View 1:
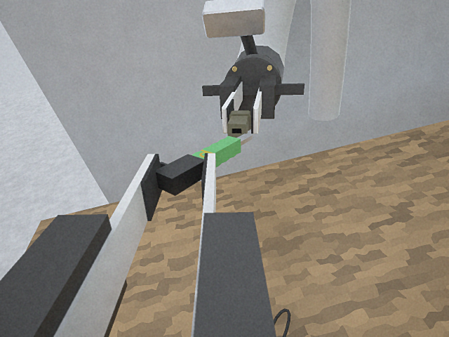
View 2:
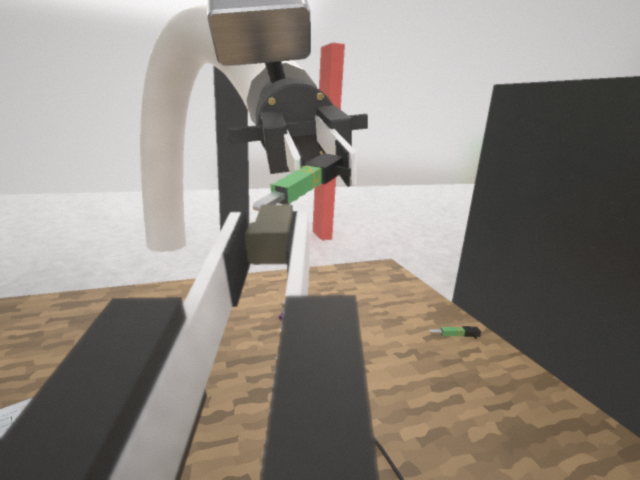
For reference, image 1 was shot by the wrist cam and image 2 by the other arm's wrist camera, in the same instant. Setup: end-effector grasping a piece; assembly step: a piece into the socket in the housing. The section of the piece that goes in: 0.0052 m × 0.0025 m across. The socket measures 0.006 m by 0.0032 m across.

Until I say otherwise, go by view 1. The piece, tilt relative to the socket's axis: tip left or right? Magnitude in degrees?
right, 27.7 deg
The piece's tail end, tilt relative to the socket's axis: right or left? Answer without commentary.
left
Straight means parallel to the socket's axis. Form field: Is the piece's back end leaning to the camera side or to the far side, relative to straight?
The back end leans 9.2° to the far side.
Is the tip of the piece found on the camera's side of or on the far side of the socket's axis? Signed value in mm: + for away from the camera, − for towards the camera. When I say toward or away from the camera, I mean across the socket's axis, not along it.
-3
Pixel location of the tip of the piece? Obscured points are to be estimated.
(250, 135)
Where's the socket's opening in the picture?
(236, 131)
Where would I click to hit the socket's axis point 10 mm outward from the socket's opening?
(234, 137)
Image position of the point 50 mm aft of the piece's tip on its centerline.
(189, 169)
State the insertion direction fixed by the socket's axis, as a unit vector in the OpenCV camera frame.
[0.17, -0.48, 0.86]
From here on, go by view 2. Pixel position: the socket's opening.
(277, 215)
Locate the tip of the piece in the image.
(255, 208)
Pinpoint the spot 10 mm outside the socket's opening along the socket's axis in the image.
(280, 204)
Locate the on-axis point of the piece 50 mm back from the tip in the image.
(319, 170)
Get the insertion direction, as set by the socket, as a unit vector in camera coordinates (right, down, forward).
[-0.01, 0.49, -0.87]
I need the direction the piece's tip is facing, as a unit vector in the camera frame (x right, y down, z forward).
[-0.49, 0.43, -0.75]
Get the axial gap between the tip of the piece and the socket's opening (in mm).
7 mm
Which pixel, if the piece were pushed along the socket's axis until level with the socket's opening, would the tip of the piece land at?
(253, 216)
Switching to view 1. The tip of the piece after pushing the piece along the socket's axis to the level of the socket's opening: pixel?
(251, 131)
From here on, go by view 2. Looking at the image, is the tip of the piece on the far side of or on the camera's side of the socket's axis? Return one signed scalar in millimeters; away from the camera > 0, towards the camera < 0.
3
